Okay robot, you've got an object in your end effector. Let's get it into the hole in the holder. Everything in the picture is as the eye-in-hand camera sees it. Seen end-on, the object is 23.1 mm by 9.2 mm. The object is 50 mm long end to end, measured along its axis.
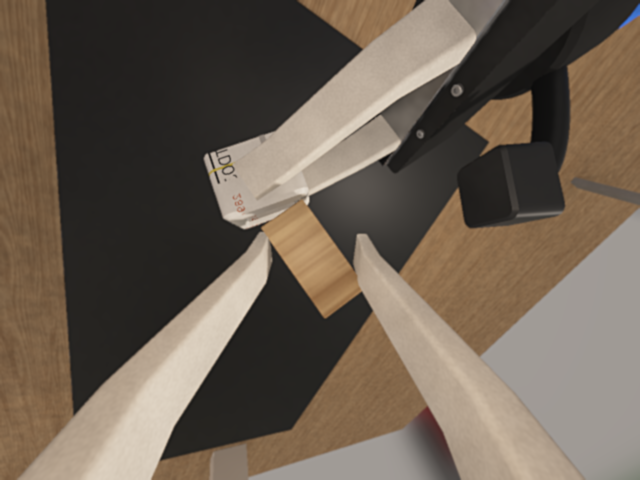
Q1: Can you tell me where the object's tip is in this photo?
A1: (282,214)

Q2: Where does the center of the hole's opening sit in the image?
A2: (272,214)

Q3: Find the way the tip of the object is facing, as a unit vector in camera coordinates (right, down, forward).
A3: [-0.58, -0.81, 0.05]

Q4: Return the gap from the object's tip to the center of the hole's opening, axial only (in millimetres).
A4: 3.2 mm

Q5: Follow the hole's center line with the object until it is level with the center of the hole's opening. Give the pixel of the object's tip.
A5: (280,208)

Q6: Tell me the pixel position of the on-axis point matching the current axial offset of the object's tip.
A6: (274,220)

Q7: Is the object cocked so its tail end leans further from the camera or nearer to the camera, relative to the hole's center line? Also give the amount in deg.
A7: Further, 2°

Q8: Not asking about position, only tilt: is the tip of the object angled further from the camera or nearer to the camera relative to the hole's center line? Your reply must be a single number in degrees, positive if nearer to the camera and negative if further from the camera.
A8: 2

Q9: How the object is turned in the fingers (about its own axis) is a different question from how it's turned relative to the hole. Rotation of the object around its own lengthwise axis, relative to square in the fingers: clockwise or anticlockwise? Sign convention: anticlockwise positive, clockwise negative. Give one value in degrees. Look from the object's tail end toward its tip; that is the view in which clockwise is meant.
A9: -2

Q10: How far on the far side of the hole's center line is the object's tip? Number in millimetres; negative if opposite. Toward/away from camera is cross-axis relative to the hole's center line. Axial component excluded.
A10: -5.5

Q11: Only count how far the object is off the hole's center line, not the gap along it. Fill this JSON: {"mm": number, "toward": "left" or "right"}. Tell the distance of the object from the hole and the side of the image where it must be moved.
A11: {"mm": 4.8, "toward": "left"}

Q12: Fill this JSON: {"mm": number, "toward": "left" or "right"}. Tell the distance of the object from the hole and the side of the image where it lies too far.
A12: {"mm": 4.8, "toward": "right"}

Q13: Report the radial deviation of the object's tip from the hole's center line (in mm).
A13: 7.2 mm
